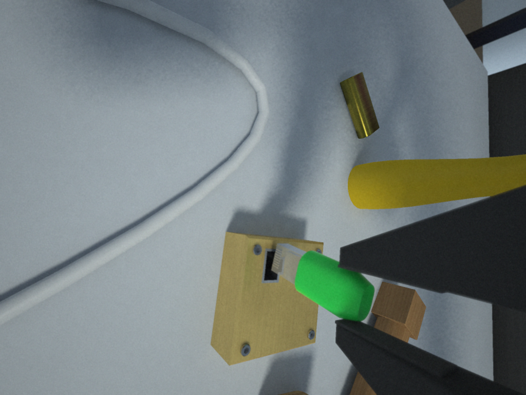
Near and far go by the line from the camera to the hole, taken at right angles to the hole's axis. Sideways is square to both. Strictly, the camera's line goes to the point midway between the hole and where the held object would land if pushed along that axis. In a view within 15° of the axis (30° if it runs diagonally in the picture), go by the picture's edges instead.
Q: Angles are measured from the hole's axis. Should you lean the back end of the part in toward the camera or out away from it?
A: toward

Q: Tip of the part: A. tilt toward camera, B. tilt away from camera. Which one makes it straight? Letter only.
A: B

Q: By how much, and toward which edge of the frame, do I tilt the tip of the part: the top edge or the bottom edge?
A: 10.1° toward the bottom edge

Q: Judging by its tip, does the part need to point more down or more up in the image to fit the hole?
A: down

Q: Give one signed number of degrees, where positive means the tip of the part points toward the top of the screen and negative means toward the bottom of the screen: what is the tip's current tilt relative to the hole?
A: 10.1

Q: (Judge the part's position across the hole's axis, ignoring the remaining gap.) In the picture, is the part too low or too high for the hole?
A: It's too high in the picture.

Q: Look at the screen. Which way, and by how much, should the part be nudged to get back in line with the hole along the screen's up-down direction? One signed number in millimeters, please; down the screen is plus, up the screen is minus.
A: +5 mm
